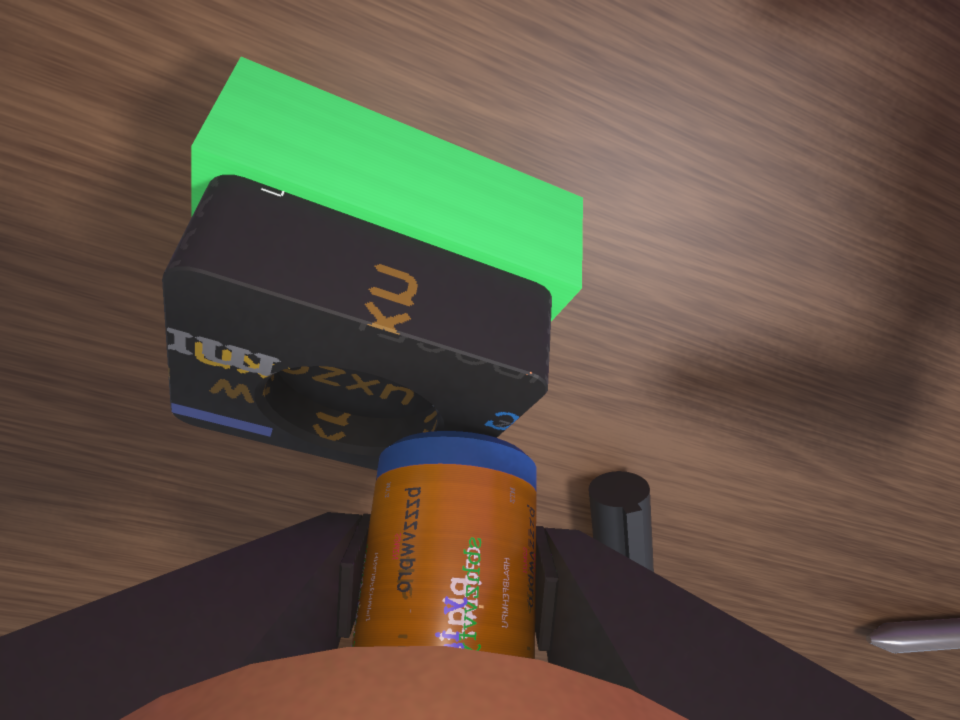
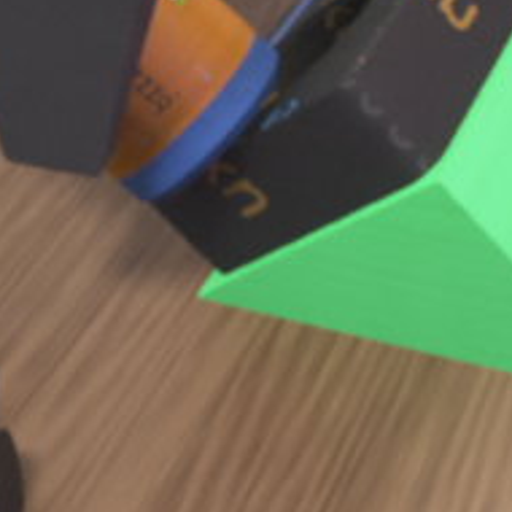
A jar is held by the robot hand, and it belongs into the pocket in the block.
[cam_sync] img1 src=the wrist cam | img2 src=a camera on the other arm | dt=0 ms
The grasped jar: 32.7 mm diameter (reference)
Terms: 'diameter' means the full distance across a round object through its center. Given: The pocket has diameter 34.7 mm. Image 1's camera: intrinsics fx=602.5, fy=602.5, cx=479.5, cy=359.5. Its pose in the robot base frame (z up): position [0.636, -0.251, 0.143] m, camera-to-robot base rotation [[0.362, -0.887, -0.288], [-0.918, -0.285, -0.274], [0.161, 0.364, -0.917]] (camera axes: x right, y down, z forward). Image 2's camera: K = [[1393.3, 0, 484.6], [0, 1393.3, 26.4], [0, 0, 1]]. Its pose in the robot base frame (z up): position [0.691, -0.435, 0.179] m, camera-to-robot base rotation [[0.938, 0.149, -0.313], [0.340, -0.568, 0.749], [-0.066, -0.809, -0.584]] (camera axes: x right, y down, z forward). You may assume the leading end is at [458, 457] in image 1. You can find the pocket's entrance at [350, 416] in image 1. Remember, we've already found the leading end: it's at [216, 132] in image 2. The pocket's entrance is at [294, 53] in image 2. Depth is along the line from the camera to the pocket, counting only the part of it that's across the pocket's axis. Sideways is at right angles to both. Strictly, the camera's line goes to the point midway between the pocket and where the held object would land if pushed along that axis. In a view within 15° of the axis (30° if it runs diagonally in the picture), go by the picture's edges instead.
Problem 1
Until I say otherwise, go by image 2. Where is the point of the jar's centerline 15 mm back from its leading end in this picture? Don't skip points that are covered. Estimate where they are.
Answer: [148, 71]

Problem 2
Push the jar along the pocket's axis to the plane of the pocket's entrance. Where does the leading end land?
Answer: [225, 141]

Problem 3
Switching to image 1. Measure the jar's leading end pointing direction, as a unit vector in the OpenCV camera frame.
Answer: [0.06, -0.87, 0.49]

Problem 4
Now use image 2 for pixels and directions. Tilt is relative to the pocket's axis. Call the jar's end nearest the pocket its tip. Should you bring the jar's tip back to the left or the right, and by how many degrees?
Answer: The left, 4°

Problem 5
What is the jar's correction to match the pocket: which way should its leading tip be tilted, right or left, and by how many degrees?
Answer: Left, 4 degrees

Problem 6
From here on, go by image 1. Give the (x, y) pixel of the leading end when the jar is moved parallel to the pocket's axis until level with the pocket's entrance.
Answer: [459, 448]

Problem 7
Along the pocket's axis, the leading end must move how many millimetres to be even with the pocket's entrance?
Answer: 2.1 mm

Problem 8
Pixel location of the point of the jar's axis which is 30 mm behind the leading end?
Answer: [446, 611]

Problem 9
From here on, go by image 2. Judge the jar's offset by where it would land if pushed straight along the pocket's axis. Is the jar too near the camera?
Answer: Yes

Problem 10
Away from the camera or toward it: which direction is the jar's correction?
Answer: Away from the camera.

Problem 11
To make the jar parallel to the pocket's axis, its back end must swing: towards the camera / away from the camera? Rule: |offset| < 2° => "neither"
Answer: neither

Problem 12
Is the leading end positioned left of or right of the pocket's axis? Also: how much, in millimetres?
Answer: Left, 18.7 mm

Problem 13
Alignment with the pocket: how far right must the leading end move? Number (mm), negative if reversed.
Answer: 18.7

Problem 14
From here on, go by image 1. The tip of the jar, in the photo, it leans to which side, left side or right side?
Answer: left

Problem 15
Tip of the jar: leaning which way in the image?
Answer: Left
